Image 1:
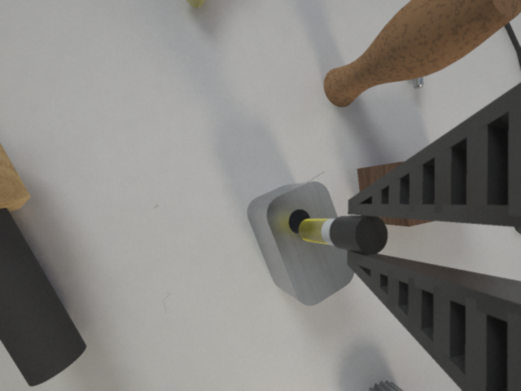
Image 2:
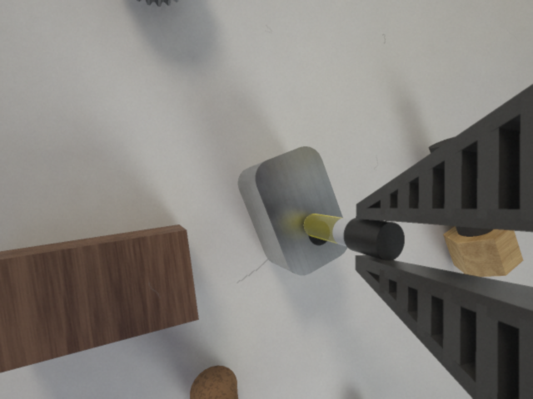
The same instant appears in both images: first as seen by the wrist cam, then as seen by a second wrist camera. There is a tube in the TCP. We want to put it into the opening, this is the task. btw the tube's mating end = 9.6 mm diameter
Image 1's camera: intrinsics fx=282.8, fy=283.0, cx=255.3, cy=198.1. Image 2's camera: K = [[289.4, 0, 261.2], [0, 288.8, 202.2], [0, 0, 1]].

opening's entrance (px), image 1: (299, 221)
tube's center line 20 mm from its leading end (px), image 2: (344, 231)
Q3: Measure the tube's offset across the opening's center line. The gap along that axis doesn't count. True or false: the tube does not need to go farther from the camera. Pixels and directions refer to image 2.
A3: False
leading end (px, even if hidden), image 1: (307, 230)
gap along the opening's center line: 0.5 mm
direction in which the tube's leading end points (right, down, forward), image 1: [-0.29, 0.07, 0.95]
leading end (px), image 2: (312, 224)
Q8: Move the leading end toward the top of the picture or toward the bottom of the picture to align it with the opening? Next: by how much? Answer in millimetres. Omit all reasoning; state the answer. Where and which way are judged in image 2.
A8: 3.1 mm down
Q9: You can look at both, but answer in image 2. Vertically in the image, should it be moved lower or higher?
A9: Lower
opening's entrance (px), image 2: (319, 233)
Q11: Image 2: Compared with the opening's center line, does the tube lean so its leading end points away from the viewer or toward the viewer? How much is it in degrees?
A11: 4° toward
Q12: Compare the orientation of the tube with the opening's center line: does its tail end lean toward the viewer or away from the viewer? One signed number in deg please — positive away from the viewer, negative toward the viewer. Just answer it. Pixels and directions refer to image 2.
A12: 4
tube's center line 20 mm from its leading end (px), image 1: (333, 231)
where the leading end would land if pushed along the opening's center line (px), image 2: (311, 224)
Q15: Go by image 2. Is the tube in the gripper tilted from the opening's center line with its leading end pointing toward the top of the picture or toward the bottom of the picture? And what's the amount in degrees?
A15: 3° up
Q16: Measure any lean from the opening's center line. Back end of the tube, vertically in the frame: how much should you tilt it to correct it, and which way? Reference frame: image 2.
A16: 3°, up
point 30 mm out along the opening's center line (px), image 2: (368, 241)
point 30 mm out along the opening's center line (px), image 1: (345, 227)
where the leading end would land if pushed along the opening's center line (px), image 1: (307, 229)
